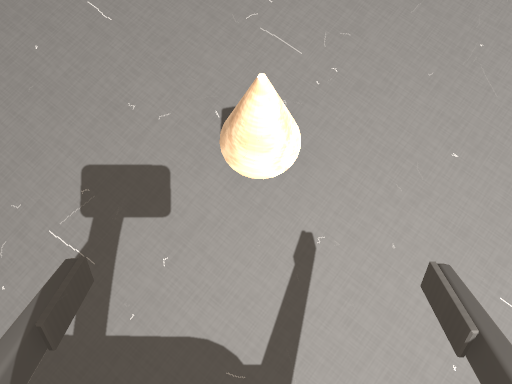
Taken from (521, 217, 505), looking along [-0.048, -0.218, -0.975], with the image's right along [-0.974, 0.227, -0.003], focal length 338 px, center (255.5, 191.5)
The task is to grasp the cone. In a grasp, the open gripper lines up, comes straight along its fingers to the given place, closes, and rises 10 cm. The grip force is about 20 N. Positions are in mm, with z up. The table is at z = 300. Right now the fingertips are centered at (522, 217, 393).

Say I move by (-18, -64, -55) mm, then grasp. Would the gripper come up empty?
Yes

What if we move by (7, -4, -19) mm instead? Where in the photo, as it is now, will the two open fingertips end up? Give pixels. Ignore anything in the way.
(94, 263) and (378, 267)

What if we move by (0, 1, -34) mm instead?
(129, 271) and (386, 275)

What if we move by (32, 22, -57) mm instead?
(87, 330) and (317, 334)

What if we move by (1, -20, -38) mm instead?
(122, 224) and (365, 227)

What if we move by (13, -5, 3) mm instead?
(42, 263) and (385, 268)

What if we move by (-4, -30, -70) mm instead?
(151, 211) and (349, 214)

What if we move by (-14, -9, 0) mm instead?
(128, 230) and (453, 235)
